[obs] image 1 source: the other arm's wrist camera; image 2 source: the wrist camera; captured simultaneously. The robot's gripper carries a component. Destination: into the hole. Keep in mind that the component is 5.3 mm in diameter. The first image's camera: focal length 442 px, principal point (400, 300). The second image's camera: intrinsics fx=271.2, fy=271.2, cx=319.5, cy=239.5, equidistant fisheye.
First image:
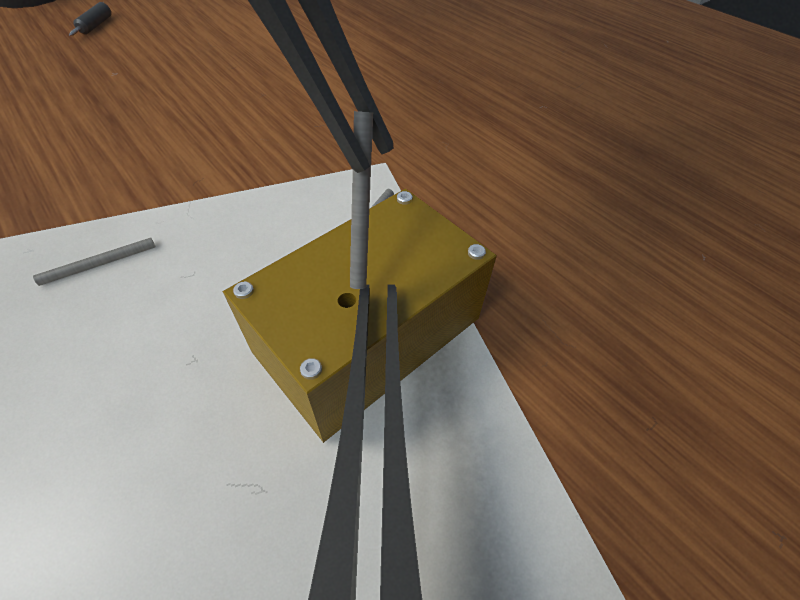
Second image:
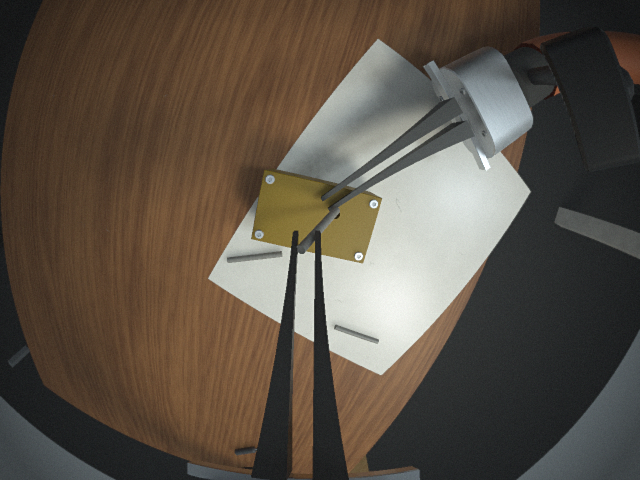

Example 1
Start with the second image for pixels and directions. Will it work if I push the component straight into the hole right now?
No. Swing the component's back end 26° to the right and 14° toward the top of the picture, pivoting on its tip. Move the component 0.6 mm to the right and 5.1 mm toward the bottom of the picture. Then guide it straight in.
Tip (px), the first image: (358, 286)
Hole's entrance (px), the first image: (346, 300)
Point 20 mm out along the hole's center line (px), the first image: (342, 260)
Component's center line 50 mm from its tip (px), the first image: (363, 117)
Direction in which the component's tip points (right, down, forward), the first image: [-0.07, 0.92, 0.39]
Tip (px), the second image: (336, 210)
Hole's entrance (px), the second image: (335, 214)
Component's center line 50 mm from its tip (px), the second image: (301, 248)
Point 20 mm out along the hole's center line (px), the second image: (338, 220)
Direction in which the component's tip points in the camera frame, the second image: [0.40, -0.48, 0.78]
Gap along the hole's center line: 10.7 mm
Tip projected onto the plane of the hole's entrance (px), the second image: (334, 207)
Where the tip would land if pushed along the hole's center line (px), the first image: (359, 305)
